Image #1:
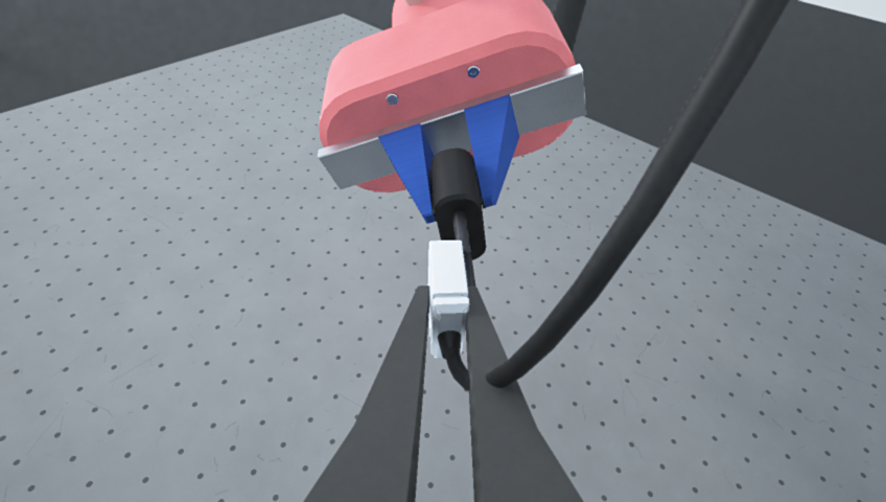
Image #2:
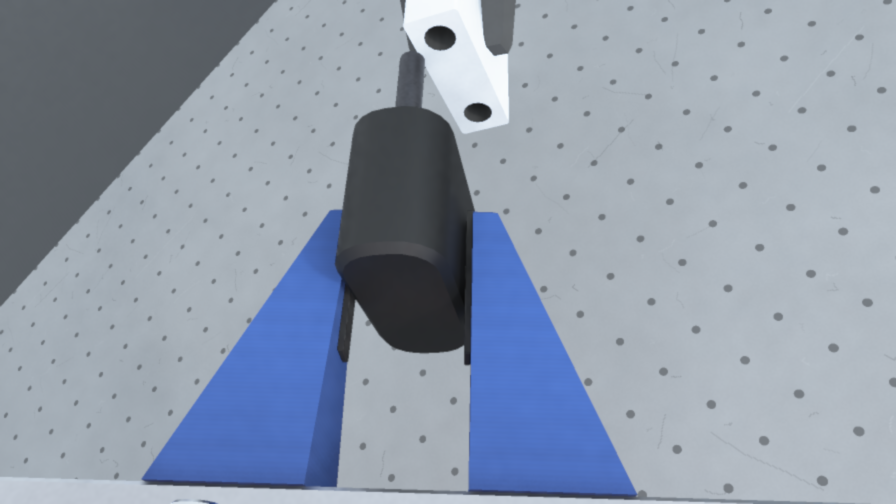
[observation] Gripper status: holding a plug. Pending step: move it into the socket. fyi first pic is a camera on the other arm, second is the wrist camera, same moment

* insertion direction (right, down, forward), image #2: [0.03, -0.85, 0.52]
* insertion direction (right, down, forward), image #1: [0.07, 0.76, -0.64]

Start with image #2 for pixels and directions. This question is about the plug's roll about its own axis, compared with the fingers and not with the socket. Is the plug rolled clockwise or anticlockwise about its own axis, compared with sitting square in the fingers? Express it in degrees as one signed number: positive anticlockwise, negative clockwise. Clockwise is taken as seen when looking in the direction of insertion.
9.9

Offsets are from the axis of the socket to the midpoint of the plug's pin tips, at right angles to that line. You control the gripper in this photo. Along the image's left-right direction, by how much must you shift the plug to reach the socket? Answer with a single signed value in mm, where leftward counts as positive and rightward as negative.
-6.3 mm

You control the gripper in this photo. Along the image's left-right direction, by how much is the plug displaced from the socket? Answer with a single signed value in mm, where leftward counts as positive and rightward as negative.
+6.3 mm
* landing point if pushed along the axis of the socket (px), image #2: (424, 96)
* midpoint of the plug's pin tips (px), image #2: (424, 97)
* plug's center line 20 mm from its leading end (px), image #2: (418, 184)
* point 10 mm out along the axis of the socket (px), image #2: (458, 120)
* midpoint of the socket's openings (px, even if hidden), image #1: (443, 270)

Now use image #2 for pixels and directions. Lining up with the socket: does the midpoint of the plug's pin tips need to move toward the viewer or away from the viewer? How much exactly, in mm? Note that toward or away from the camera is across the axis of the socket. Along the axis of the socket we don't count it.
toward, 5.2 mm

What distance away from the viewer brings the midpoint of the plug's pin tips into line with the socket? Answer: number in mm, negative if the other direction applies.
-5.2
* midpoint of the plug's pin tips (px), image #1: (467, 273)
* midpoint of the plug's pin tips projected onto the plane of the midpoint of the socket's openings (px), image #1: (467, 273)

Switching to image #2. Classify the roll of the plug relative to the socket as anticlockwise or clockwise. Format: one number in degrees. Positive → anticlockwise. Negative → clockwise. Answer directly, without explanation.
-10.7
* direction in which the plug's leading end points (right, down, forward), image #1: [0.07, 0.77, -0.64]
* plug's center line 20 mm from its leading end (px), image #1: (461, 228)

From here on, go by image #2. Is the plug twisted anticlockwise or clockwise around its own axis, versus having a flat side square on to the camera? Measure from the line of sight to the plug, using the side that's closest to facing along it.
anticlockwise
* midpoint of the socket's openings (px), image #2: (460, 77)

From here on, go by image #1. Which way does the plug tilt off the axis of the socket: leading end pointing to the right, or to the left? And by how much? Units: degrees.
left, 0.1 degrees
